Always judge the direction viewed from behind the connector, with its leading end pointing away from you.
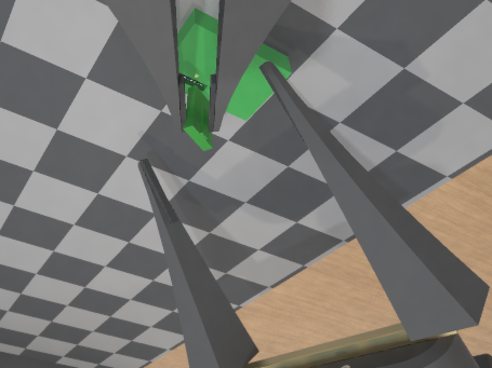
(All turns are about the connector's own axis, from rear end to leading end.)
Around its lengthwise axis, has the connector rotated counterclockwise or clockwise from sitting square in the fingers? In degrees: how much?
counterclockwise, 31°
